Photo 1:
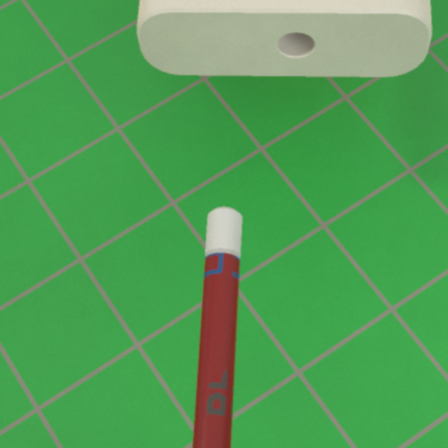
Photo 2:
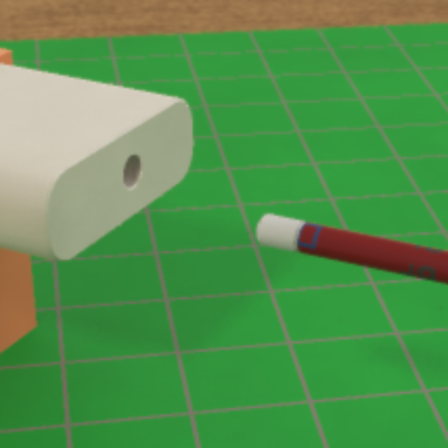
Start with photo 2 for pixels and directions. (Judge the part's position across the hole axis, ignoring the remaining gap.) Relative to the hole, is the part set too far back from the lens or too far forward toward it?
Too far forward toward the lens, 12 mm.

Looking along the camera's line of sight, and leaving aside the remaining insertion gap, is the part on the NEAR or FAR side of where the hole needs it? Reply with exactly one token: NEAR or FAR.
NEAR

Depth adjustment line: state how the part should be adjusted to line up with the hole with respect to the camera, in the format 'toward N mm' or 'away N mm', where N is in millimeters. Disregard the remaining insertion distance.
away 12 mm

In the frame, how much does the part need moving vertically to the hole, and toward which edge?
7 mm, toward the top edge
